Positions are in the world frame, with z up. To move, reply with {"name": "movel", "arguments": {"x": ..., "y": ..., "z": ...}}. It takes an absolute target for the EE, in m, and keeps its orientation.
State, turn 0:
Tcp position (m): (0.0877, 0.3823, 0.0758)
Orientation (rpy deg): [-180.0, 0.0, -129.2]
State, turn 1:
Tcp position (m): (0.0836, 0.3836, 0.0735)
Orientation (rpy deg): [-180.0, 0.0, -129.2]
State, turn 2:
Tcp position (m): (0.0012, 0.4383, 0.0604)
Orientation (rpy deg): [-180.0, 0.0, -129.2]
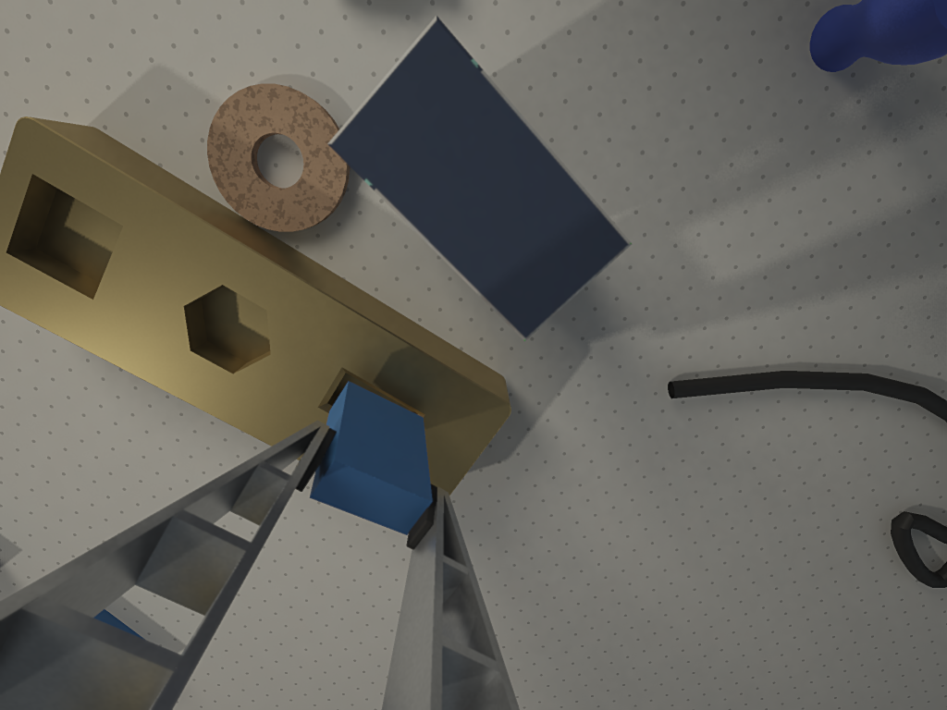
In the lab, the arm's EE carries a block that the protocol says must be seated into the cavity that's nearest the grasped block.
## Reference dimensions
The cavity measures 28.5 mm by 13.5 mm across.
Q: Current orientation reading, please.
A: [-180.0, 0.0, -129.2]
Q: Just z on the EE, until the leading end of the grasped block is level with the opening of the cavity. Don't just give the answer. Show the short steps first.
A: Now at (0.0012, 0.4383, 0.0604)
Move by (0.0000, 0.0000, -0.0077)
x: 0.0012 + 0.0000 = 0.0012
y: 0.4383 + 0.0000 = 0.4383
z: 0.0604 - 0.0077 = 0.0527
Answer: {"name": "movel", "arguments": {"x": 0.0012, "y": 0.4383, "z": 0.0527}}
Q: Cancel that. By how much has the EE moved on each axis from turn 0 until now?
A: (-0.0865, 0.0560, -0.0154)
